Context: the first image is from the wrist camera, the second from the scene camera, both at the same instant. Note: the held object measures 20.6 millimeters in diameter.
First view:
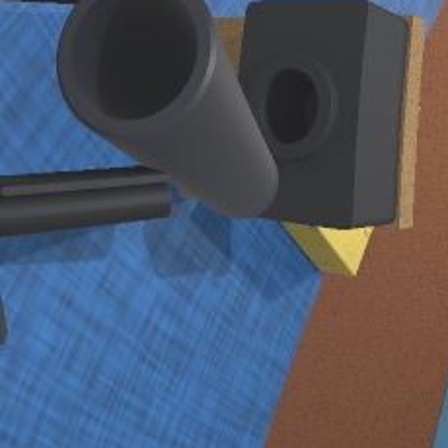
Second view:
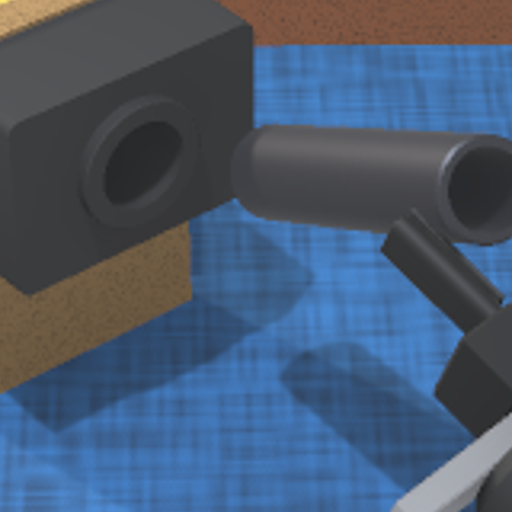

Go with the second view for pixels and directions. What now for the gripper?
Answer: Swing the held object's tail end 11° down in the image and 32° away from the camera, pivoting on its tip. Shift the held object 15.5 mm down in the image and 13.5 mm towards the camera. Then guide it straight in.
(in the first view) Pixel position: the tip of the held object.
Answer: [240, 179]
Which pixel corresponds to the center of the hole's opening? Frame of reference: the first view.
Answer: [287, 106]
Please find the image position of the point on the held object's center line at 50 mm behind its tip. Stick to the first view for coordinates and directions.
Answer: [206, 141]
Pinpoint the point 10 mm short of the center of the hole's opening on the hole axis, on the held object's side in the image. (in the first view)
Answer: [266, 102]
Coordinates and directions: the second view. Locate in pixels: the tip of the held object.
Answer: [274, 172]
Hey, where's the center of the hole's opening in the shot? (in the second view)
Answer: [143, 165]
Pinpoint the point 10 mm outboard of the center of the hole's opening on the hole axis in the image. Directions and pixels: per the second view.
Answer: [172, 187]
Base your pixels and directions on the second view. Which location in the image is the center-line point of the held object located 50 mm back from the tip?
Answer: [370, 180]
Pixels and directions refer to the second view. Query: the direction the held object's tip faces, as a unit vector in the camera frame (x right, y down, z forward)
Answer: [-0.46, -0.13, 0.88]
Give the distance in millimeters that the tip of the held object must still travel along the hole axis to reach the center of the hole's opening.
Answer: 18.8 mm
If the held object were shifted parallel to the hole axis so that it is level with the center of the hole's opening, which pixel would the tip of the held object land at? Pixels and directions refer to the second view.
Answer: [219, 132]
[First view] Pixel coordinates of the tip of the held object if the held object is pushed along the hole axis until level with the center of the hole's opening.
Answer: [281, 179]
